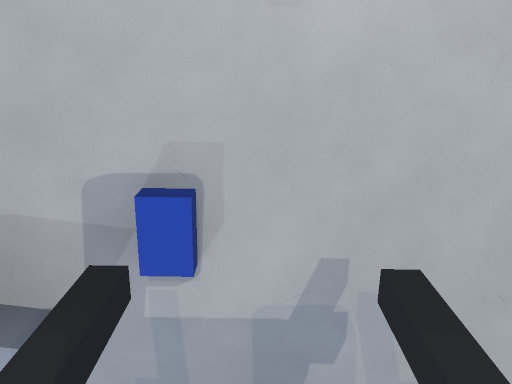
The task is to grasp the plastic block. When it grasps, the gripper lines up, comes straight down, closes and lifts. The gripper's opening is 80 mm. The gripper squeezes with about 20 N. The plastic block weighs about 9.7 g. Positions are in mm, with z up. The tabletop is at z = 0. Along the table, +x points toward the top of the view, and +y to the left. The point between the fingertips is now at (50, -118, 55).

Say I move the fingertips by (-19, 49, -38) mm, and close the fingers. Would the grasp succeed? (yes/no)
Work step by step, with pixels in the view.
Open fingertips: (43, 277) and (233, 280)
Their height above the table: 17 mm
Way in: clear.
Between the pads: nothing. They close 4 mm short of it.
Answer: no

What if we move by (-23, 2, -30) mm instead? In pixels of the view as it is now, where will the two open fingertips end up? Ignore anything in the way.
(152, 294) and (349, 297)

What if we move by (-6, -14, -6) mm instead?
(178, 286) and (412, 290)

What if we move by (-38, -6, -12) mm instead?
(164, 356) and (377, 358)
